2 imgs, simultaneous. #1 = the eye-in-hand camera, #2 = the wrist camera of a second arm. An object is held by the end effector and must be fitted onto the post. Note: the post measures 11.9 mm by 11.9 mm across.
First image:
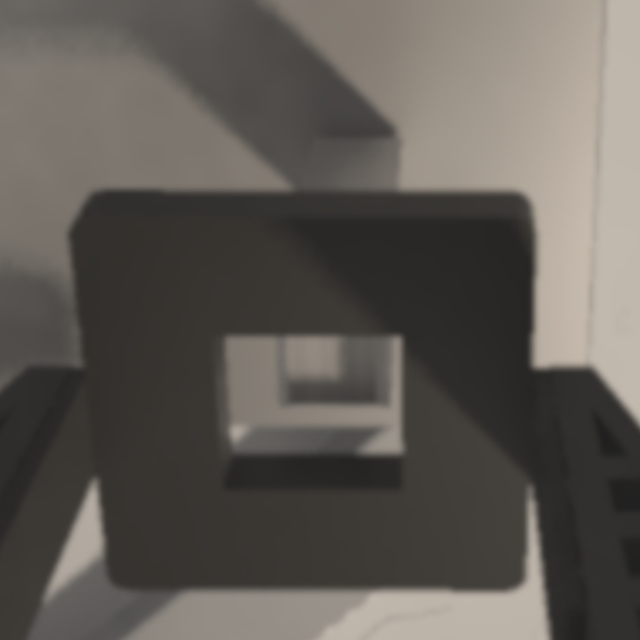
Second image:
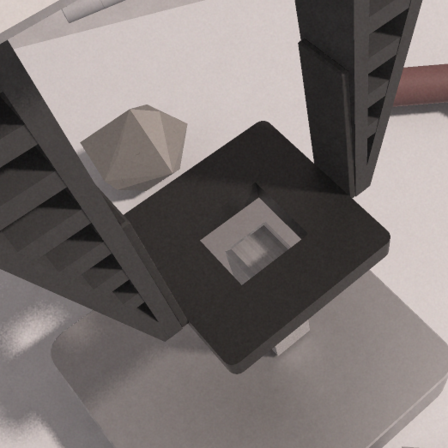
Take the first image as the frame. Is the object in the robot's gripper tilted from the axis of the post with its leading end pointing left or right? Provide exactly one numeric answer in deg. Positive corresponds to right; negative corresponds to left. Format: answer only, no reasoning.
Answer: 0.0

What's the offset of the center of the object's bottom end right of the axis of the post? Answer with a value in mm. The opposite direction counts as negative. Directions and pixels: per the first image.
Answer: -1.5
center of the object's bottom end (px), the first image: (315, 380)
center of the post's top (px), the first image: (332, 366)
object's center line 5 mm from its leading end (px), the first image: (310, 409)
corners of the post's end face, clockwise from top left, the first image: (285, 327), (376, 327), (377, 404), (288, 404)
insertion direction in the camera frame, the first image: [0.01, -0.36, 0.93]
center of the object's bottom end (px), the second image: (252, 245)
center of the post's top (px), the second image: (260, 250)
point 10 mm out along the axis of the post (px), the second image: (254, 226)
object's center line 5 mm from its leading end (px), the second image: (249, 233)
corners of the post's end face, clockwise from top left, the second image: (231, 249), (263, 225), (290, 251), (257, 276)
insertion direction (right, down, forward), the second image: [0.03, 0.42, 0.91]
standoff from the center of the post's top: 3.2 mm
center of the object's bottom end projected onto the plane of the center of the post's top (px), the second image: (254, 252)
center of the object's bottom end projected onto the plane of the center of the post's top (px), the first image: (318, 363)
